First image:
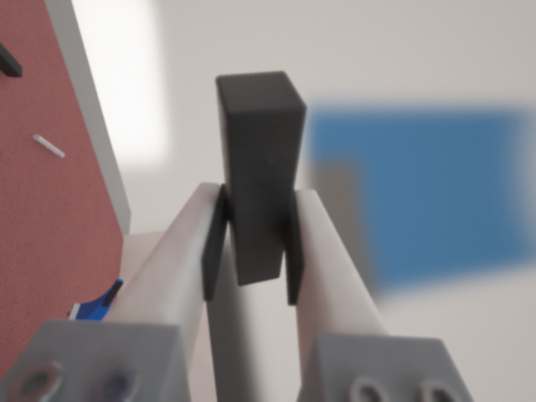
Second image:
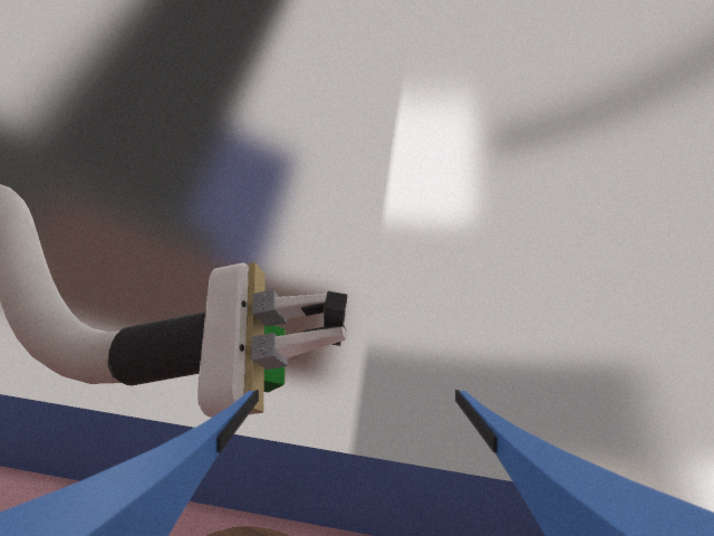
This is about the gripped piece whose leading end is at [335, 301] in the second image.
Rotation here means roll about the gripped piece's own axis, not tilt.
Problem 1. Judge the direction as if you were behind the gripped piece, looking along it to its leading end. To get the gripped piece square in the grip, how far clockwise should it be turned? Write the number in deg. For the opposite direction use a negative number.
16
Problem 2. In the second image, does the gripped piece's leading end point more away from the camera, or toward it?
Toward
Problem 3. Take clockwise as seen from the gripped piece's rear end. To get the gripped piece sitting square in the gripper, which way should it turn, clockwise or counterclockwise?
Clockwise
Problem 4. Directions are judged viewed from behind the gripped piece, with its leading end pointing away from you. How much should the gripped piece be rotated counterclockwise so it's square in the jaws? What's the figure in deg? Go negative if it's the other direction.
-16
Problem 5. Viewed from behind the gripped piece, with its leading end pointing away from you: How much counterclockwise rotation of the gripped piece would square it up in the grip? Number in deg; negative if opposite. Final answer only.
-16
